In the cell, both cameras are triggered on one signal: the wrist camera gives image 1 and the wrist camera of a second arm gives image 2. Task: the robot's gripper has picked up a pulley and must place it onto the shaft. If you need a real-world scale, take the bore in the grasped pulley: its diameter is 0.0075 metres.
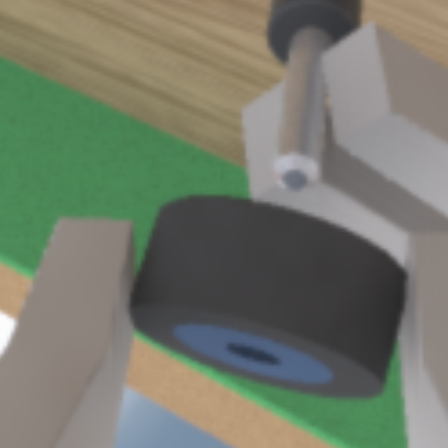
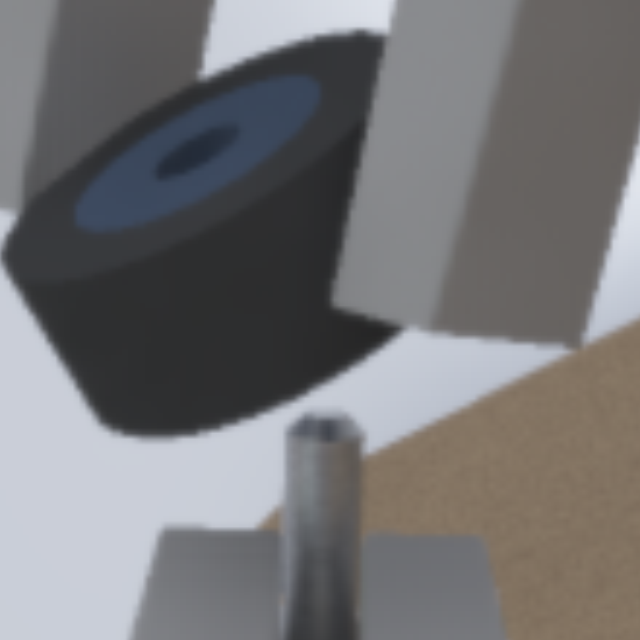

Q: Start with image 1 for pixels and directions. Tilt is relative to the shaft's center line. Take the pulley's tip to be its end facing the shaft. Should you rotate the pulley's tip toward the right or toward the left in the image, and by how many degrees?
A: Toward the left, 9°

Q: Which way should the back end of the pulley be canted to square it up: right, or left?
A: It should be canted right.

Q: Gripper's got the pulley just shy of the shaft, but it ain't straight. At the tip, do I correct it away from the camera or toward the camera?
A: Away

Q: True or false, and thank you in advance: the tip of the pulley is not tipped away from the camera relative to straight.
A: True

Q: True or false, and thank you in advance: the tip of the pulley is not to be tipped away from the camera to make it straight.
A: False

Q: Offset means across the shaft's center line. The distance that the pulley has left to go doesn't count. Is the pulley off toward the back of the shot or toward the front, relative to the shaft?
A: Toward the back

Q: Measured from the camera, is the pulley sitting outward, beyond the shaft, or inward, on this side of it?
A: Outward

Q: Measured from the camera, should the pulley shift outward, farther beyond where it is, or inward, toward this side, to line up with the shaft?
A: Inward
